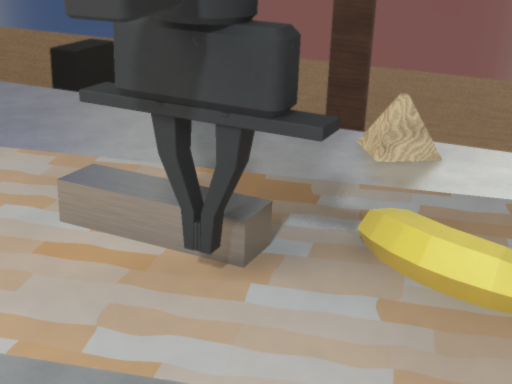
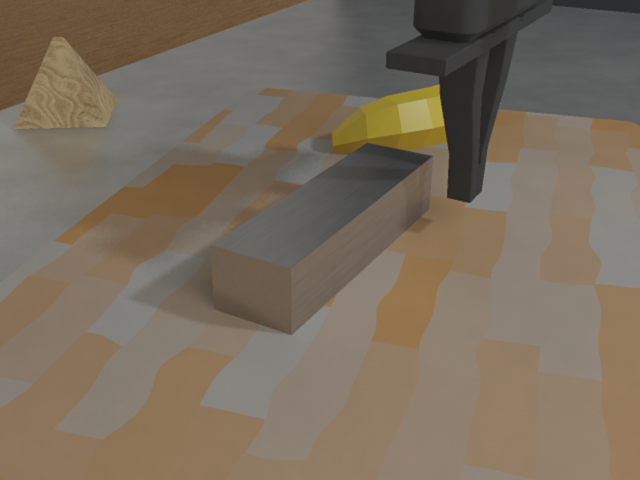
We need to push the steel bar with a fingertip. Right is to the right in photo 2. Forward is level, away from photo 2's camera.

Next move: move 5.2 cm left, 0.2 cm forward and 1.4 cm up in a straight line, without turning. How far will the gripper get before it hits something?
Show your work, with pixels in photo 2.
Path of the gripper's tip: (464, 194) to (342, 161)
Height above the table: 1.7 cm to 3.1 cm
After 1.9 cm, a finger hits the steel bar at (419, 165).
Answer: About 1.9 cm
